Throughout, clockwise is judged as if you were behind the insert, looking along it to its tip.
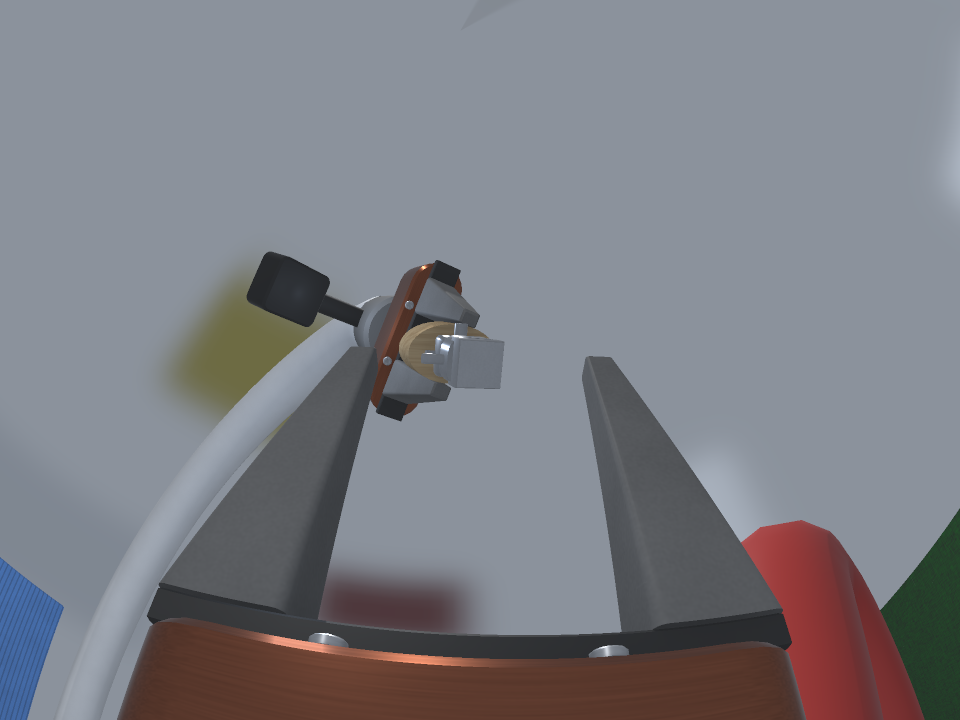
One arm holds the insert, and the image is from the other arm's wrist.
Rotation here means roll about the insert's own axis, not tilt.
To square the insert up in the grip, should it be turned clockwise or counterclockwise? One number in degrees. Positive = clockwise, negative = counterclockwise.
-18
